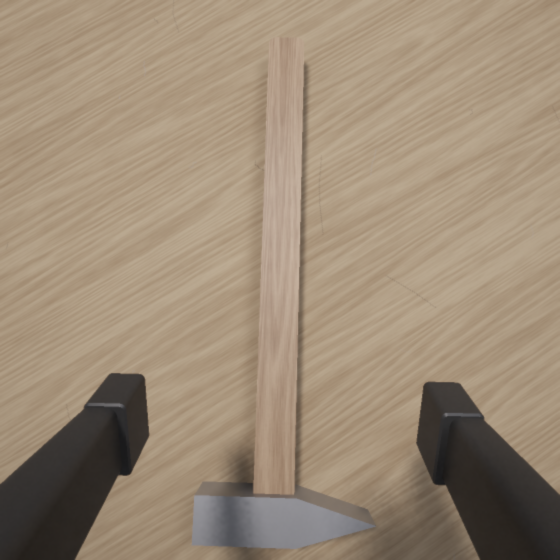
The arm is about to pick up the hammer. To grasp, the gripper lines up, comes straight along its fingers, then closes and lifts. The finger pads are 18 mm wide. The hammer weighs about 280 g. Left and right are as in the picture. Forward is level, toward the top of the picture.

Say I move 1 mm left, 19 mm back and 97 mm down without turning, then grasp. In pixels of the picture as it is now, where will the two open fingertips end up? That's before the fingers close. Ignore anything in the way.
(204, 419) and (358, 423)

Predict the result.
It's held firmly, and lifts cleanly.
